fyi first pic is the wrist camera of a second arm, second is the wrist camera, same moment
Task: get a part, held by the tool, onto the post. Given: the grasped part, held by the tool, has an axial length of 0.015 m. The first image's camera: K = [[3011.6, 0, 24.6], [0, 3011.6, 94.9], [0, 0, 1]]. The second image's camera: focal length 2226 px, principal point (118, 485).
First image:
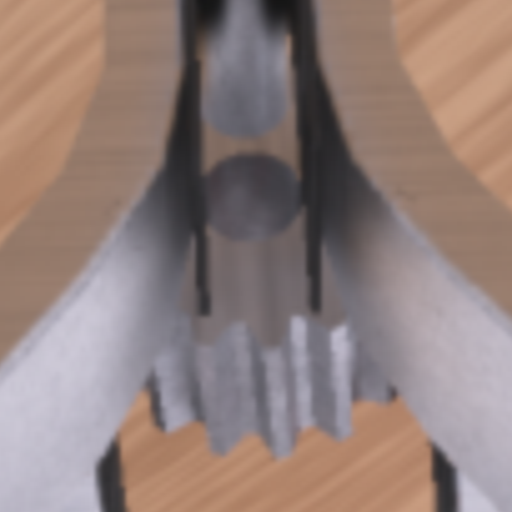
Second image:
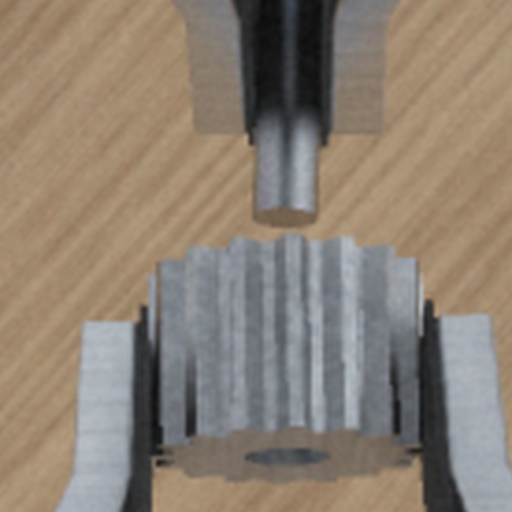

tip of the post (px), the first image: (244, 101)
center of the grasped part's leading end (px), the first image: (250, 196)
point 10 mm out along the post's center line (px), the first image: (245, 188)
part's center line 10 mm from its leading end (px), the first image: (258, 278)
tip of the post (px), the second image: (284, 218)
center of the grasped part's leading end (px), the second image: (284, 275)
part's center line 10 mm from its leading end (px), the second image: (286, 400)
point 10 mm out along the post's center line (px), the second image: (280, 339)
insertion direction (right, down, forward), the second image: [0.05, -0.98, 0.19]
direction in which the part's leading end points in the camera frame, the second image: [0.00, -0.98, 0.20]
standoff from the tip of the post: 6 mm
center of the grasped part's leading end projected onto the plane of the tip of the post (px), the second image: (286, 205)
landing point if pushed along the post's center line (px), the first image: (249, 146)
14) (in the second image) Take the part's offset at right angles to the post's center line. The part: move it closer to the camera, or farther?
Farther
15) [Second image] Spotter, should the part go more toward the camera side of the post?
No
